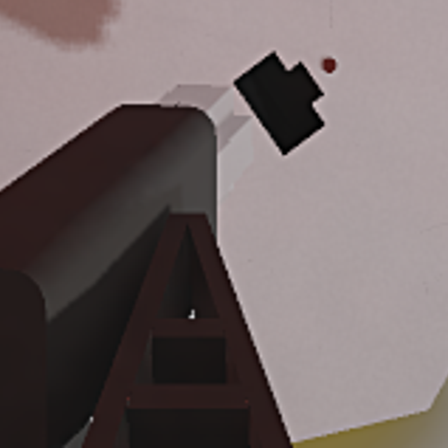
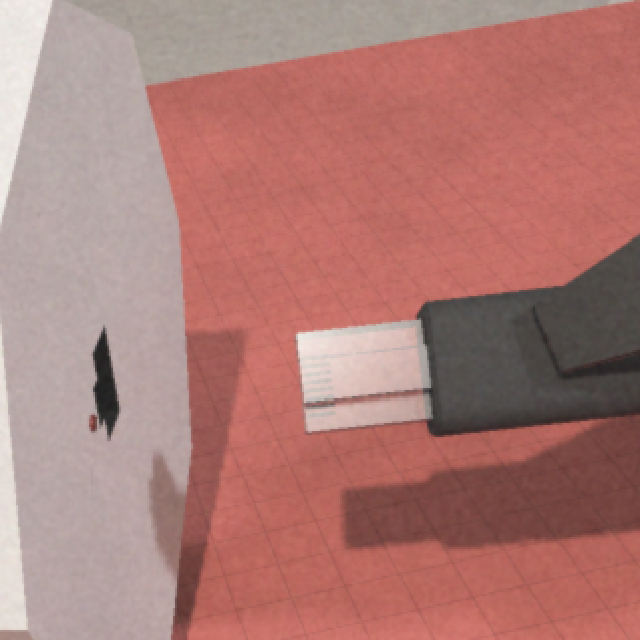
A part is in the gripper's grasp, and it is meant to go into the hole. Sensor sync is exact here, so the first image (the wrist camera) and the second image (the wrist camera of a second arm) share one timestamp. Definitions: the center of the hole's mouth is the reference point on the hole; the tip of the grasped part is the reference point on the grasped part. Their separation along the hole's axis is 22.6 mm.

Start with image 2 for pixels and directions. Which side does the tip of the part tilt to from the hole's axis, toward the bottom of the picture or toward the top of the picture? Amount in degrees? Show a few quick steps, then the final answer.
Tip at (299, 385)
20 mm back along its center line: (467, 366)
If it were straight, that would be at (469, 381)
The difference has a component of 15.1 px toward the top of the picture
At about 8.48 px/mm, that's 15.1 / 8.48 = 1.8 mm
Its back end leans asin(1.8 / 20) = 5° that way, so its tip points toward the bottom of the picture
Answer: 5 degrees down
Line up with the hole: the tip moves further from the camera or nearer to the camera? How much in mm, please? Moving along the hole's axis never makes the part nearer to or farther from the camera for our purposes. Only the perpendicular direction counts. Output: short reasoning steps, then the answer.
Image 2: tip at (299, 385), hole at (106, 383)
Image 1: tip at (207, 135), hole at (278, 103)
Let g be the gap along the axis, d the offset away from image 2's camera, and s the offset downward in image 2
s ≈ 0.8 mm
In image 2 it looks 23.1 mm out along the axis: 0.97 g + 0.26 d = 23.1
In image 1 it looks -4.3 mm across the axis (right is positive): -0.73 d - 0.69 s = -4.3
Solving: g = 22.4 mm, d = 5.1 mm
Answer: 5.1 mm nearer
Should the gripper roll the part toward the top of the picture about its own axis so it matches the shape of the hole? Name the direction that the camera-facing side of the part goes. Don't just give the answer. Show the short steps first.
Across its tip, its midline runs from (294, 337) to (305, 433)
Matched to the hole, that would run from (295, 343) to (304, 425)
So it's rolled about 37° toward the top of the picture
Answer: No
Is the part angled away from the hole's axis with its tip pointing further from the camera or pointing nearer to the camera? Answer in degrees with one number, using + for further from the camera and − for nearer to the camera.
-7
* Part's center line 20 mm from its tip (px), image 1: (143, 199)
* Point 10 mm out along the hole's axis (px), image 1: (267, 117)
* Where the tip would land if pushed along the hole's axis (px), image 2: (117, 390)
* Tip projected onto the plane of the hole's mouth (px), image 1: (241, 100)
